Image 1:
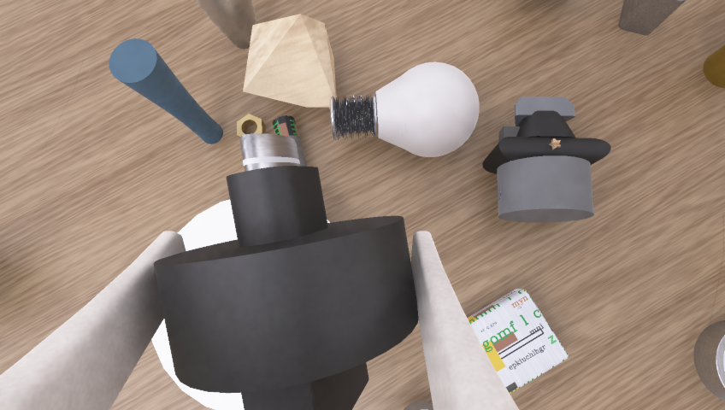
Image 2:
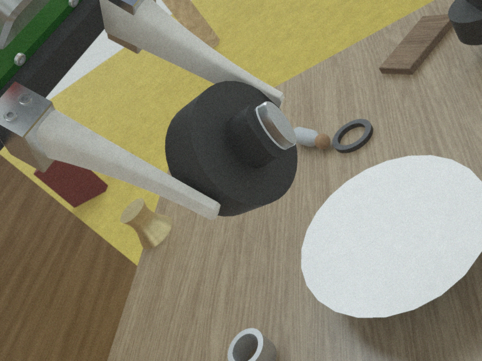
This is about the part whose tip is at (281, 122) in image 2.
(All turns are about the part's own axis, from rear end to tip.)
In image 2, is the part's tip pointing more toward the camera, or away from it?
Toward
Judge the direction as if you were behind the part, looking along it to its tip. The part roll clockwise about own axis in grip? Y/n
No
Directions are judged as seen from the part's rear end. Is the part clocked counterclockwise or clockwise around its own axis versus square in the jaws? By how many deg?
Counterclockwise, 18 deg
